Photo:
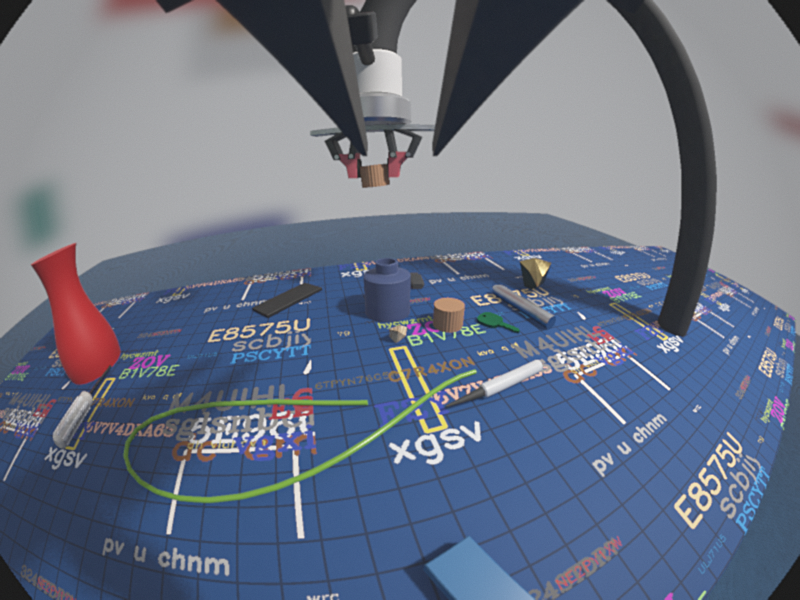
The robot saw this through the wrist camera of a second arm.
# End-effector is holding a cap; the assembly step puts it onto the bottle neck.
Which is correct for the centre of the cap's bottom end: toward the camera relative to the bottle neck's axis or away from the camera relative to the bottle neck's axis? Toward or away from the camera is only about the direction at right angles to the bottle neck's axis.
away
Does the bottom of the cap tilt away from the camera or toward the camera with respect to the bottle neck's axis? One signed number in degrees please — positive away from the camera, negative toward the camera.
-1
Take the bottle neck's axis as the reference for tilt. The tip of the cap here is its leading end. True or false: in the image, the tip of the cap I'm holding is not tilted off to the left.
True
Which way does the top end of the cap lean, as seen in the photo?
Left
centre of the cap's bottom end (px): (376,186)
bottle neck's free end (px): (386,261)
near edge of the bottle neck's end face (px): (386,265)
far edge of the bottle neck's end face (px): (386,258)
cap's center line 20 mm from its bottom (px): (373,167)
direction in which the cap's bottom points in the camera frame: [0.09, 0.90, 0.43]
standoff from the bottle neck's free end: 72 mm
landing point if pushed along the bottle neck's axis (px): (377,251)
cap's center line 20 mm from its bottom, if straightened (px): (375,167)
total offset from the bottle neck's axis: 37 mm
